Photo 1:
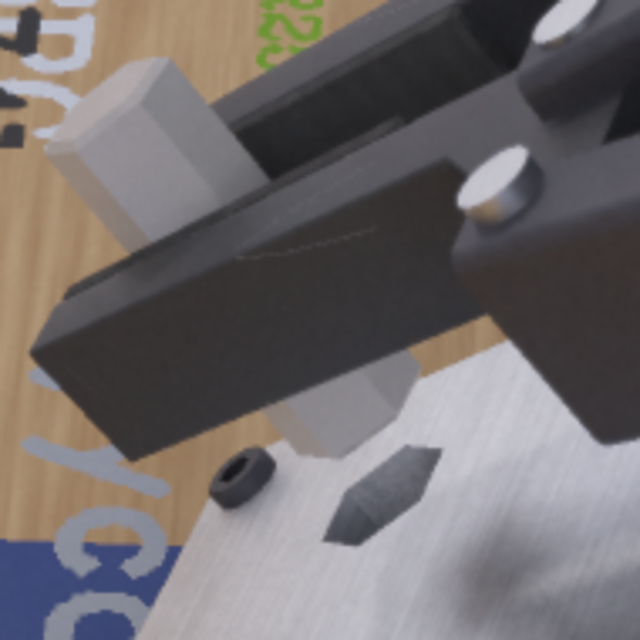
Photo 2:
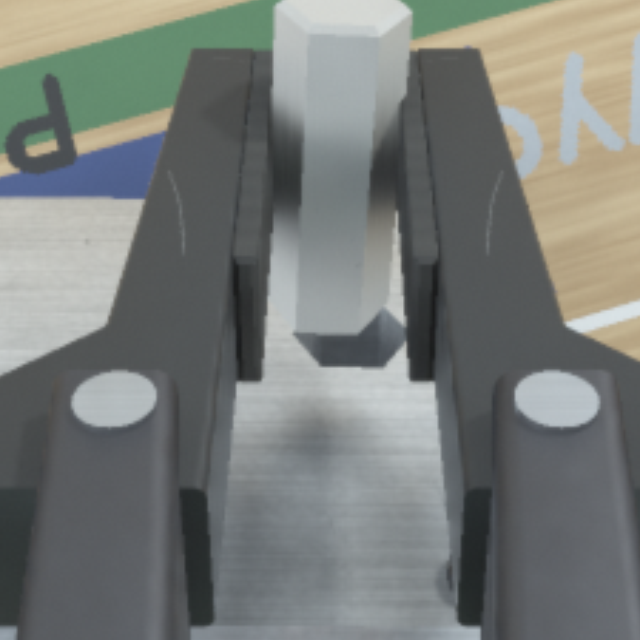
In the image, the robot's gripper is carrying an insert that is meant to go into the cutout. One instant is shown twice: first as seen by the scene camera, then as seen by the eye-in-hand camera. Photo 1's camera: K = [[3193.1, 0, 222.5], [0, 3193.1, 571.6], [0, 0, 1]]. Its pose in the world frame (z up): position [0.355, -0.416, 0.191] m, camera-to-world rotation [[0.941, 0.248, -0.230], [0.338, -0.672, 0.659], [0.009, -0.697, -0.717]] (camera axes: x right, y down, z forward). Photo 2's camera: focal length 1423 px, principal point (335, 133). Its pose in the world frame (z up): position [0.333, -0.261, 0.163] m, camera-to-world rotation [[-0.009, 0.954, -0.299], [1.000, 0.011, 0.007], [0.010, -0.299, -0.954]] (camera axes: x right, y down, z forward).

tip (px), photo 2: (326, 305)
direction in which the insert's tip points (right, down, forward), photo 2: [-0.05, 0.86, 0.50]
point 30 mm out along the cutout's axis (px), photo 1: (111, 188)
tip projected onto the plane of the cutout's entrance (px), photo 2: (326, 372)
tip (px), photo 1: (365, 417)
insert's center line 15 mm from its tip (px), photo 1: (230, 255)
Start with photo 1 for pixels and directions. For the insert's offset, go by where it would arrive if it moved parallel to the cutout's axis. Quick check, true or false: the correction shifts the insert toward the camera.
False
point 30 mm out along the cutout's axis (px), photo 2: (358, 42)
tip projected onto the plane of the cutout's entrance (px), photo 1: (431, 493)
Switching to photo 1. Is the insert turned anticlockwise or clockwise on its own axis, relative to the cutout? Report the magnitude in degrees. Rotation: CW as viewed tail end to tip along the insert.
0°
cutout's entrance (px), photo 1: (382, 495)
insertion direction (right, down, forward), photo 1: [0.63, 0.68, 0.37]
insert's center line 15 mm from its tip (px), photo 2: (335, 156)
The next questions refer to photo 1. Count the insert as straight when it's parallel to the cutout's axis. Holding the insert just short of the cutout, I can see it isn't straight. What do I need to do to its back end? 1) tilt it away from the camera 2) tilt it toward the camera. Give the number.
2
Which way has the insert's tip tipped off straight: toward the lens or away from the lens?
Toward the lens, by 2°.
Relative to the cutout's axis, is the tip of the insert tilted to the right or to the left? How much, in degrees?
1° left
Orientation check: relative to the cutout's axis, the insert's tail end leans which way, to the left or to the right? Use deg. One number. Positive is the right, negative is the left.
+1
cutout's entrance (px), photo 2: (351, 333)
